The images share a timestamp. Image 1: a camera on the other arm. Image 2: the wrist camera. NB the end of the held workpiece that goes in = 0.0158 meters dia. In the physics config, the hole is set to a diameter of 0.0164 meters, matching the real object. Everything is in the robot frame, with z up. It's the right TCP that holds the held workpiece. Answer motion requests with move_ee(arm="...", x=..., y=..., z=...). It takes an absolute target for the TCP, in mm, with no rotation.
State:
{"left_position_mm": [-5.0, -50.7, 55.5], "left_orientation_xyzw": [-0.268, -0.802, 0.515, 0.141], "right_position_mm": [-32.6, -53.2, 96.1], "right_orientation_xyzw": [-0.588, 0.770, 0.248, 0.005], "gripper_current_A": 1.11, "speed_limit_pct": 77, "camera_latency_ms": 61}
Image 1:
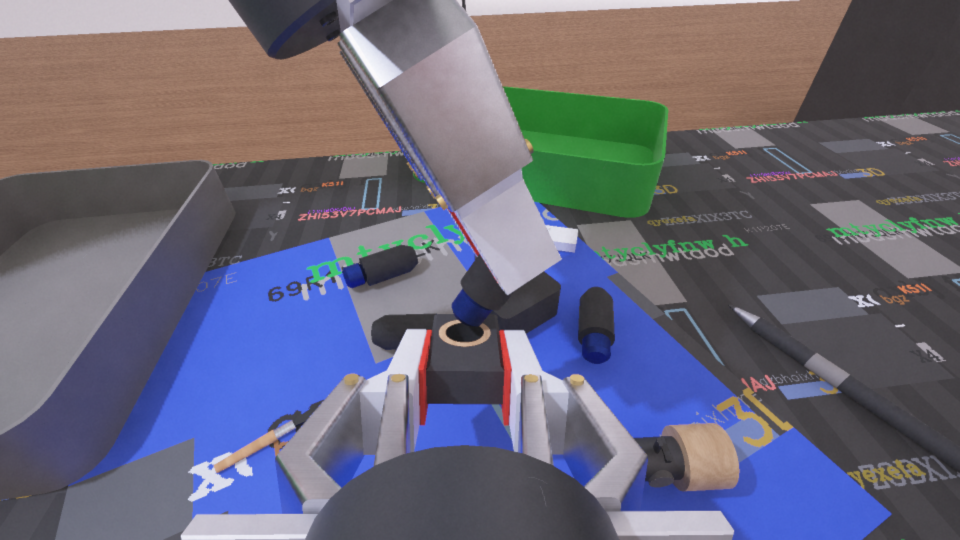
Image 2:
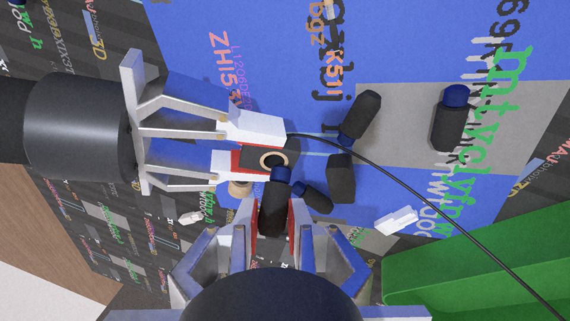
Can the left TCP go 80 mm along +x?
move_ee(arm="left", x=75.0, y=-50.7, z=55.5)
